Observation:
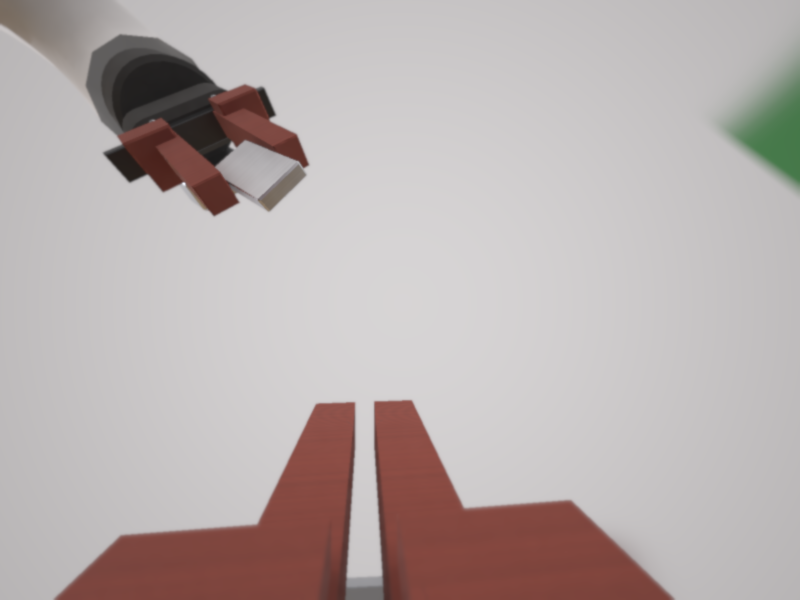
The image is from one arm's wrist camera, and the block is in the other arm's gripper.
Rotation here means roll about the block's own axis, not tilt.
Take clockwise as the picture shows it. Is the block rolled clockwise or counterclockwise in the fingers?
counterclockwise
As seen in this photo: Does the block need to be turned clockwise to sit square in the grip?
yes
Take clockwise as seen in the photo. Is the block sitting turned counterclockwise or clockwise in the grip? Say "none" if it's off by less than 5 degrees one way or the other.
counterclockwise
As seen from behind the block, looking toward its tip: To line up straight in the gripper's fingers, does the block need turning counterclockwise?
yes
